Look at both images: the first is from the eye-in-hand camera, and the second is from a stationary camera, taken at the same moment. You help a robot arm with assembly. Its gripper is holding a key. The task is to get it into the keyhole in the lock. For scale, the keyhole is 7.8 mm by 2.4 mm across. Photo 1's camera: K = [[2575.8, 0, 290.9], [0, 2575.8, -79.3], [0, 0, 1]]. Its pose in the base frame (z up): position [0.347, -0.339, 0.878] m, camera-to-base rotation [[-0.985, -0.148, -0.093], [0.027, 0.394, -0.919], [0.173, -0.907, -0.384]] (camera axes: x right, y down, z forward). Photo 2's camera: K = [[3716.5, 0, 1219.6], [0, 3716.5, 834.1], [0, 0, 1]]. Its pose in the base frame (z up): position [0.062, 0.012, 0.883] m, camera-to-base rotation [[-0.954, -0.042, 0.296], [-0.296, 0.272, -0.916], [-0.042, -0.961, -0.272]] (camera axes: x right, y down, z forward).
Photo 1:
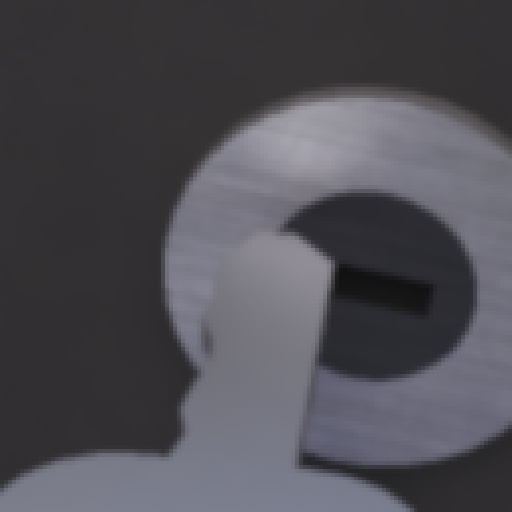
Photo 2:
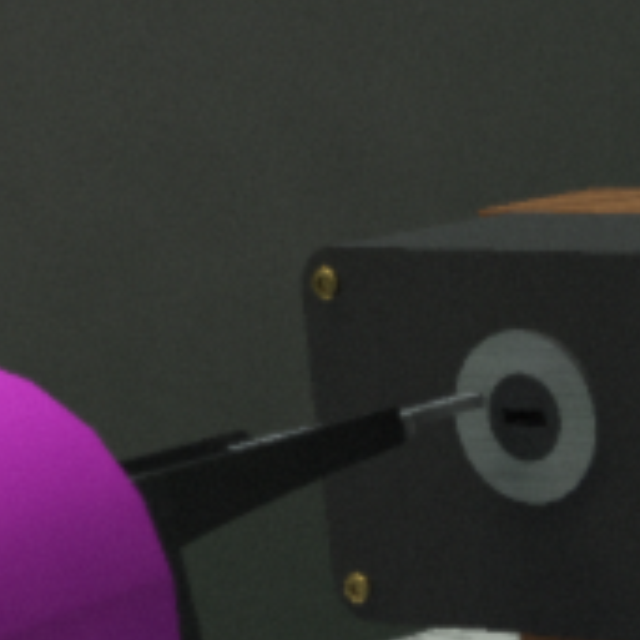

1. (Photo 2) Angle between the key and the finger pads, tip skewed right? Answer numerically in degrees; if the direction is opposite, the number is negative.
8
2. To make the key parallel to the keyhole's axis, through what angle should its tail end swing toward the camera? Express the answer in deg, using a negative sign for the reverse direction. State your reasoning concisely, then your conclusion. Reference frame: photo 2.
If it were straight, the key would be seen about 40° from end-on
It's seen about 38° from end-on
Its tail end leans 40 - 38 = 2° toward the camera, so its tip points away from the camera
Answer: -2
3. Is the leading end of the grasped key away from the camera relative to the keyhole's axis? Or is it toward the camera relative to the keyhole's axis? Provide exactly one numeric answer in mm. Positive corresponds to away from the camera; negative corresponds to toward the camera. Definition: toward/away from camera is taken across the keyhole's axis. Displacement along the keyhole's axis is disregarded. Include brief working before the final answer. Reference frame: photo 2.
Photo 2: tip at (476, 398), keyhole at (524, 417)
Photo 1: tip at (276, 247), keyhole at (369, 287)
Let g be the gap along the axis, d the offset away from photo 2's camera, and s the offset downward in photo 2
s ≈ -4.4 mm
In photo 2 it looks 5.9 mm out along the axis: 0.63 g + 0.78 d = 5.9
In photo 1 it looks -5.9 mm across the axis (right is positive): -0.97 d + 0.25 s = -5.9
Solving: g = 3.2 mm, d = 4.9 mm
Answer: 4.9
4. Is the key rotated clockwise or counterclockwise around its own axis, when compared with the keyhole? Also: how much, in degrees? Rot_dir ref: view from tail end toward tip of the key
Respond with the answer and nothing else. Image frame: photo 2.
Counterclockwise, 8°
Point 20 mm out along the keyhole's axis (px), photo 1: (327, 469)
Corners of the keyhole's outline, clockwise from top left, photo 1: (310, 256), (435, 284), (427, 318), (303, 290)
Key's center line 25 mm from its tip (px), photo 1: (221, 487)
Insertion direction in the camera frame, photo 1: [0.14, -0.36, 0.92]
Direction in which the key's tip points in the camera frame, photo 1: [0.11, -0.37, 0.92]
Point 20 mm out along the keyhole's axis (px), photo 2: (438, 440)
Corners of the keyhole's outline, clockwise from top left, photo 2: (502, 408), (545, 410), (546, 427), (503, 424)
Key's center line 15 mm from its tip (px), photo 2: (414, 416)
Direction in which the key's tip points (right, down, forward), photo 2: [0.42, -0.27, 0.87]
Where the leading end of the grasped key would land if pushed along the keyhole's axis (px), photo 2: (490, 395)
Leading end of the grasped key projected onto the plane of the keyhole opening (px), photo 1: (284, 222)
